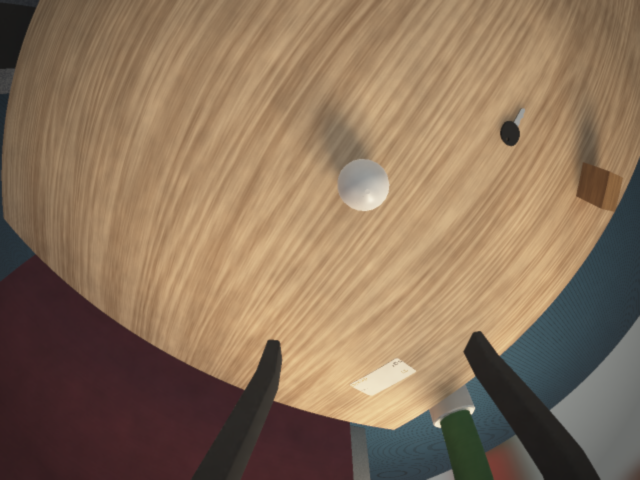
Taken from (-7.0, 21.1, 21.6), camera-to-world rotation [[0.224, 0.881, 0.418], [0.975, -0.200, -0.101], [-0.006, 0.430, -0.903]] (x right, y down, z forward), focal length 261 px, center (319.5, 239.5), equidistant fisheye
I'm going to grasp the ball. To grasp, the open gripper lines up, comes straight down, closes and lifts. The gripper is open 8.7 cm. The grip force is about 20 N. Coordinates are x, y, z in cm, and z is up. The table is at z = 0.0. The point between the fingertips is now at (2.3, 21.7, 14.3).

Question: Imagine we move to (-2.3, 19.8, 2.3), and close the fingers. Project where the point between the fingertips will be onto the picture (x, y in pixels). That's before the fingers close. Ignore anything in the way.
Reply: (318, 187)

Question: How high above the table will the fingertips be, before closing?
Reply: 2.3 cm

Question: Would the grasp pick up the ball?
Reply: No

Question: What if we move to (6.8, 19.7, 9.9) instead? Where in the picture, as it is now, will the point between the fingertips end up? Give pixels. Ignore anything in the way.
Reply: (347, 349)

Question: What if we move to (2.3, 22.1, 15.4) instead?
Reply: (395, 368)

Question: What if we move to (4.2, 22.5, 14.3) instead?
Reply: (400, 372)
